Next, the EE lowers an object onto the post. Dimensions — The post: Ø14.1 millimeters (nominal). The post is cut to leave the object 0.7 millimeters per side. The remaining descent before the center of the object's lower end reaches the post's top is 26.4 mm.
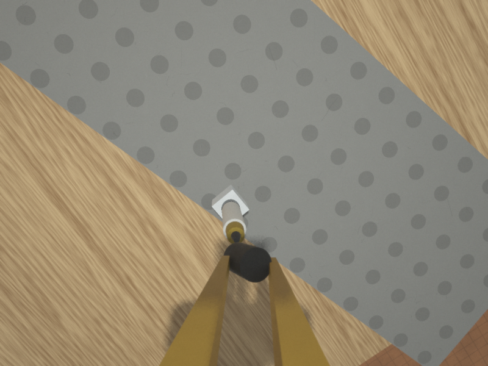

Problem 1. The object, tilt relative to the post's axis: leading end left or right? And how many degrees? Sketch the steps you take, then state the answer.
Leading end at x=237, y=257
20 mm back along its center line: x=250, y=262
If it were straight, that would be at x=239, y=271
The difference has a component of 11.6 px right
At about 1.85 px/mm, that's 11.6 / 1.85 = 6.3 mm
Its tail end leans asin(6.3 / 20) = 18° that way, so its leading end points left
Answer: 18° left
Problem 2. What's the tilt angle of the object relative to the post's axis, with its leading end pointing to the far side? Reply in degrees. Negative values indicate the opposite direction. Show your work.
Leading end at x=237, y=257
20 mm back along its center line: x=250, y=262
If it were straight, that would be at x=239, y=271
The difference has a component of 5.8 px to the near side
At about 1.74 px/mm, that's 5.8 / 1.74 = 3.3 mm
Its tail end leans asin(3.3 / 20) = 9° that way, so its leading end points to the far side
Answer: +9
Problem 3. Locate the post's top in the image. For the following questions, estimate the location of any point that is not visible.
x=236, y=239
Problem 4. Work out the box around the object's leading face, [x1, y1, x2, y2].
[223, 242, 251, 272]
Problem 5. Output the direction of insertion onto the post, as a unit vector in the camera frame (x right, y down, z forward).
[-0.08, -0.15, 0.99]
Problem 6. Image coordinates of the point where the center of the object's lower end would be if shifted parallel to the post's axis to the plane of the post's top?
x=235, y=242
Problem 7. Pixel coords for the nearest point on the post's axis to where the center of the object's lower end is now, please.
x=239, y=254
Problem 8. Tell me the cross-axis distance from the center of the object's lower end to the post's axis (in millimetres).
2.3
